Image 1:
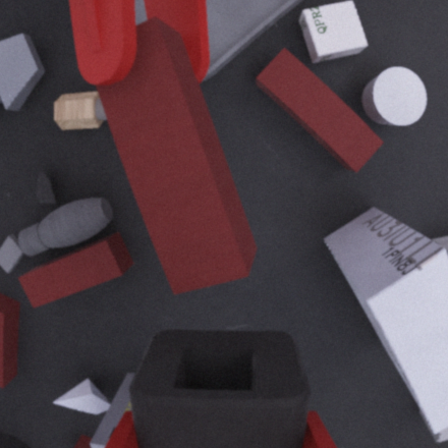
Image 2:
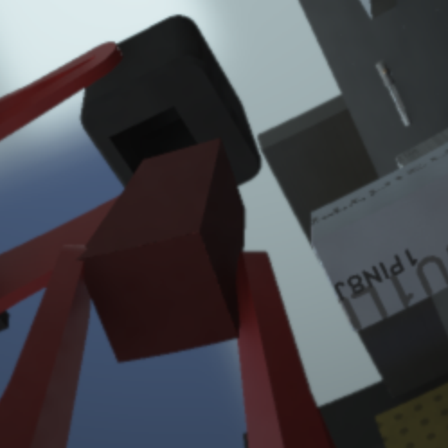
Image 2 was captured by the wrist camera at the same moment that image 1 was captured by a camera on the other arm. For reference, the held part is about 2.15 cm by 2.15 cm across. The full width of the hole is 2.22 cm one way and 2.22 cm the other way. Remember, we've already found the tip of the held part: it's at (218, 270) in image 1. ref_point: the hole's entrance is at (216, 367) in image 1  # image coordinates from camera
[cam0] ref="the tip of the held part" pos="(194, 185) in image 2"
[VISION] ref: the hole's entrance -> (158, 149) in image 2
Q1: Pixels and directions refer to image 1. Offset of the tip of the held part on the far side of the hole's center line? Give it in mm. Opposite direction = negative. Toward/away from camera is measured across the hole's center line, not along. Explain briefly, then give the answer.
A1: Image 1: leading end at (218, 270), hole at (216, 367)
Image 2: leading end at (194, 185), hole at (158, 149)
Let g be the gap along the axis, d the offset away from image 1's camera, and s the offset to the right in image 1
s ≈ 0.8 mm
In image 1 it looks 27.9 mm out along the axis: 0.83 g + 0.55 d = 27.9
In image 2 it looks 8.6 mm across the axis (right is positive): 0.88 d + 0.47 s = 8.6
Solving: g = 27.4 mm, d = 9.3 mm
Answer: 9.3
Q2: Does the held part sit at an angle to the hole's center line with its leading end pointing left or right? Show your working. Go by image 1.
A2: Leading end at (218, 270)
50 mm back along its center line: (157, 105)
If it were straight, that would be at (216, 94)
The difference has a component of 59.5 px left
At about 3.62 px/mm, that's 59.5 / 3.62 = 16.4 mm
Its rear end leans asin(16.4 / 50) = 19° that way, so its leading end points right
Answer: right
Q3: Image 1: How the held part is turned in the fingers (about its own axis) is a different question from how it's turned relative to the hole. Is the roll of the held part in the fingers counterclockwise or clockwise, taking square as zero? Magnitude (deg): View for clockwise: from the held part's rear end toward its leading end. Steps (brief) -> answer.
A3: Across its leading end, its midline runs from (184, 279) to (253, 261)
Square in the fingers, that would run from (190, 273) to (249, 266)
So it's rolled about 20° counterclockwise
Answer: counterclockwise, 20°
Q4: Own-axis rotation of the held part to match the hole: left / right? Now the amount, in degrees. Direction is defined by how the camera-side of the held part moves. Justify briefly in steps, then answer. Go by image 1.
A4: Across its leading end, its midline runs from (184, 279) to (253, 261)
Matched to the hole, that would run from (183, 281) to (253, 259)
So it's rolled about 9° left
Answer: right, 9°
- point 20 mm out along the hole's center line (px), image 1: (215, 306)
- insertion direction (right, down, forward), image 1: [0.01, 0.99, 0.14]
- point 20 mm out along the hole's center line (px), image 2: (161, 184)
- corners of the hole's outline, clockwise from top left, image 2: (108, 137), (173, 105), (208, 160), (144, 190)
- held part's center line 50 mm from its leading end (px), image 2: (171, 257)
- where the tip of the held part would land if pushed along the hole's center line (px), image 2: (186, 136)
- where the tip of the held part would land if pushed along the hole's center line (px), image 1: (218, 351)
